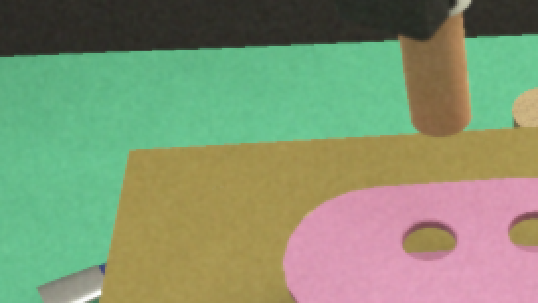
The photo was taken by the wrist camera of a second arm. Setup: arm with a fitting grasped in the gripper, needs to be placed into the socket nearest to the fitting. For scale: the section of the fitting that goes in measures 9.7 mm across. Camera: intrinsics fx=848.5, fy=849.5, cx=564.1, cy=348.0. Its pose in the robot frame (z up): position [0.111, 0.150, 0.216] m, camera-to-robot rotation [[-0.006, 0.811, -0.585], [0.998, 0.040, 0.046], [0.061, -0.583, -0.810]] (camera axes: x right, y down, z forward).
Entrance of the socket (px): [429, 239]
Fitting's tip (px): [441, 120]
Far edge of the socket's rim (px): [427, 220]
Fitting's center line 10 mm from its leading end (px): [434, 63]
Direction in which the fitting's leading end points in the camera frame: [0.00, 0.66, 0.75]
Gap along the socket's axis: 30 mm
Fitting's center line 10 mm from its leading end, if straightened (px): [437, 67]
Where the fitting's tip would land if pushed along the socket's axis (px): [450, 247]

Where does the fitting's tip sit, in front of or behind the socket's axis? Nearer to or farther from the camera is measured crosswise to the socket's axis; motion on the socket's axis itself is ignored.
In front

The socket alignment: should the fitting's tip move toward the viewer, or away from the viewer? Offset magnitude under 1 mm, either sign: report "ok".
Away

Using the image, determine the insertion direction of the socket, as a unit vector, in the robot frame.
[0.00, 0.00, -1.00]

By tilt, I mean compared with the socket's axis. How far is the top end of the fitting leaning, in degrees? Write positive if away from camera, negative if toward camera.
+6.2°

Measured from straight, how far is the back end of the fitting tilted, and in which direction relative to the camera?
6.2°, away from the camera

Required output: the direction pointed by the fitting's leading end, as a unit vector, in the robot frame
[0.10, 0.06, -0.99]

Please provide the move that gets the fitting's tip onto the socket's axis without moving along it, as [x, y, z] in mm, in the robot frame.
[-1.7, -4.3, 0.0]

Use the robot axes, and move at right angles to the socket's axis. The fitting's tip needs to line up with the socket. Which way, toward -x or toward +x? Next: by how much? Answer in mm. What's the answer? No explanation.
-x, 2 mm

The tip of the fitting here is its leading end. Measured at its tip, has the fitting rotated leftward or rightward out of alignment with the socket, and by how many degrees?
Rightward, 2.5°

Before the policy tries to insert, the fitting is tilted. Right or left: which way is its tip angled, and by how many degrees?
Right, 2.5 degrees
